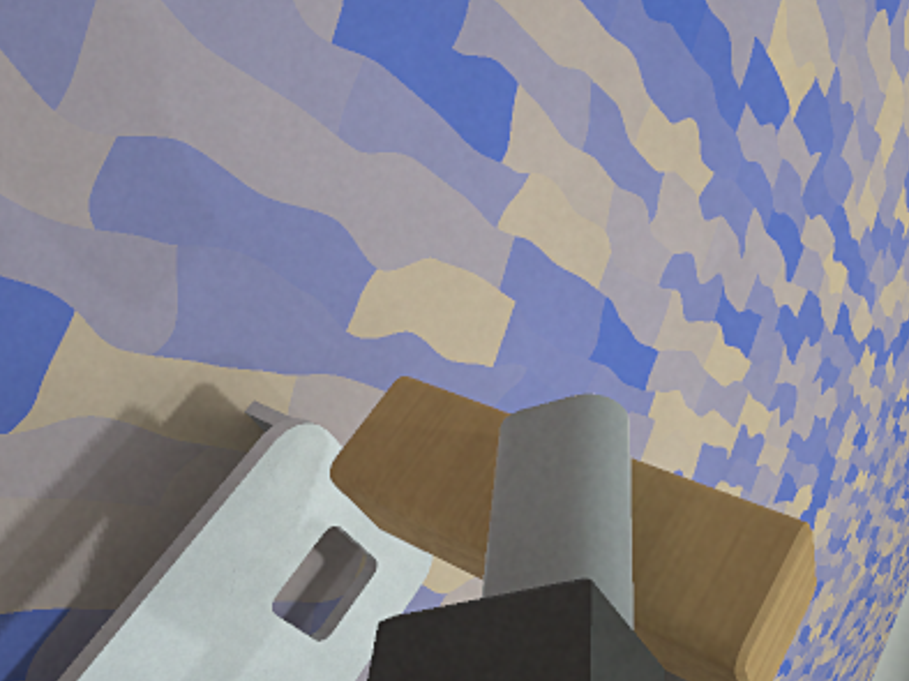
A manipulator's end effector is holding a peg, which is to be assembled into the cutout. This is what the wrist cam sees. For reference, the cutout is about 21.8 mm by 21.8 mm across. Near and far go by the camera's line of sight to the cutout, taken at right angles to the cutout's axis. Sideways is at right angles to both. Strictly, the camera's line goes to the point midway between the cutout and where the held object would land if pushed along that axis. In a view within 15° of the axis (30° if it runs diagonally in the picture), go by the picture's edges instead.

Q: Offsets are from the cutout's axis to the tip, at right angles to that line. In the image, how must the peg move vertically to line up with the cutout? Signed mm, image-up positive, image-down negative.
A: -27.1 mm

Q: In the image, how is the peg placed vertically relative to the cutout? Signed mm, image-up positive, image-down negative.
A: +27.1 mm

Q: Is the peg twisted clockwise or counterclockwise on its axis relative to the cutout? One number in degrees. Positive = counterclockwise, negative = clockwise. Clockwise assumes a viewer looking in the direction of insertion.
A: 0

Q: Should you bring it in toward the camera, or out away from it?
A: Out away from it

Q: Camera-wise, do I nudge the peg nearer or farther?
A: farther

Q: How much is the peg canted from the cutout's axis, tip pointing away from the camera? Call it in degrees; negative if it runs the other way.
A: 1

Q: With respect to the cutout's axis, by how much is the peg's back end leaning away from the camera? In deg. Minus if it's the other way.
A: -1
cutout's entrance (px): (328, 584)
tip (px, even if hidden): (392, 454)
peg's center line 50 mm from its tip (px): (645, 563)
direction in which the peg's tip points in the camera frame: [-0.84, -0.32, 0.44]
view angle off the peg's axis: 49°
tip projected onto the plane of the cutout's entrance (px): (283, 405)
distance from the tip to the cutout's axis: 44.6 mm
